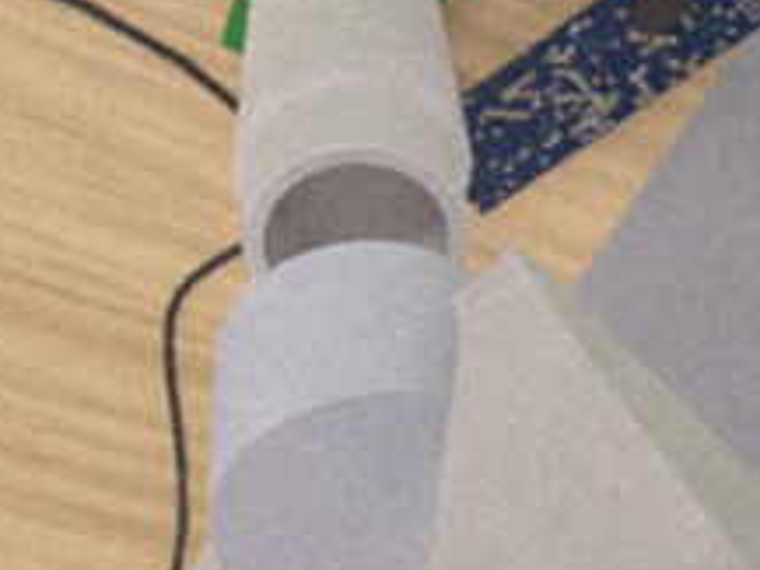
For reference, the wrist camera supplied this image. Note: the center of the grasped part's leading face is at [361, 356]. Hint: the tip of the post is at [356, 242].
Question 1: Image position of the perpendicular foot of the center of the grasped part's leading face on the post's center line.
[362, 355]

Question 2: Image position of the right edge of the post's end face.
[465, 236]

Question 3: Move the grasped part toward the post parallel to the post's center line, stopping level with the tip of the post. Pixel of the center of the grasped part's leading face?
[356, 243]

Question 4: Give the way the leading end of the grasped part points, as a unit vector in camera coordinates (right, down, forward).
[-0.12, -0.52, 0.85]

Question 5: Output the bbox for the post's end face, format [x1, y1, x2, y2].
[246, 149, 465, 328]

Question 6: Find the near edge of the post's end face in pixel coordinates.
[351, 149]
